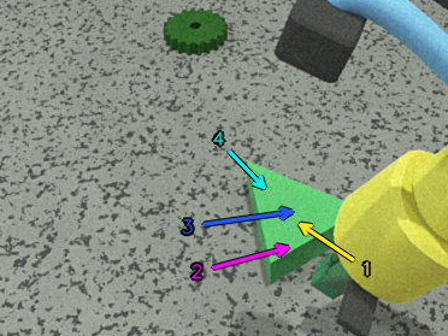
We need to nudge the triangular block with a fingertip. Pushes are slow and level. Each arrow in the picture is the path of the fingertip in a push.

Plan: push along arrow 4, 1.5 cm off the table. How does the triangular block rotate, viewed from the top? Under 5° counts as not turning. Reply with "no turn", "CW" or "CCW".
no turn
